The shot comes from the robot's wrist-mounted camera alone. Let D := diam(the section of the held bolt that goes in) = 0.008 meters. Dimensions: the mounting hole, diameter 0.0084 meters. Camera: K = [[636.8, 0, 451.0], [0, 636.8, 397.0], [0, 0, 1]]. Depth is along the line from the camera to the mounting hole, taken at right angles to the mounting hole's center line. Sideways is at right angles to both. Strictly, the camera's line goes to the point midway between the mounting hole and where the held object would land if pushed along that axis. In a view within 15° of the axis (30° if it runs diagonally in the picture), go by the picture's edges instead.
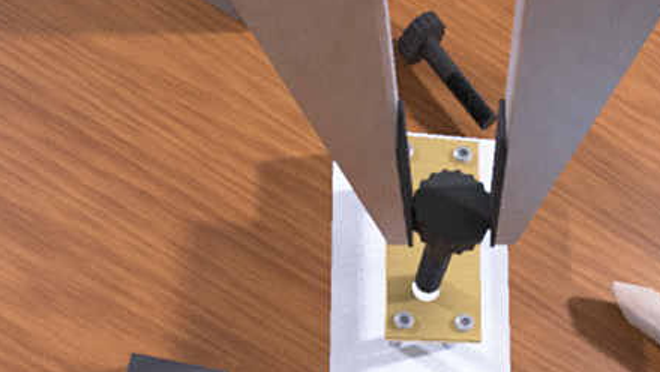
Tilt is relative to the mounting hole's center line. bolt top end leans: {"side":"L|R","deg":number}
{"side":"L","deg":2.4}
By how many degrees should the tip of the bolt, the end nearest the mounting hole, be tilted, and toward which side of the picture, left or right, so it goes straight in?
2.4° to the left
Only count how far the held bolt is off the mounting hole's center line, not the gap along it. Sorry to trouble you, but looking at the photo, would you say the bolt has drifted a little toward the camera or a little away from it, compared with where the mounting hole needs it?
away
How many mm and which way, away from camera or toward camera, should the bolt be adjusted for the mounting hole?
0.7 mm toward the camera.
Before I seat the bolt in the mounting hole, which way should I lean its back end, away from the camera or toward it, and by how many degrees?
Toward the camera, by 5.1 degrees.
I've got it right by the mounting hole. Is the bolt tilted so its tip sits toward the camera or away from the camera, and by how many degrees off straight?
Tip toward the camera, 5.1°
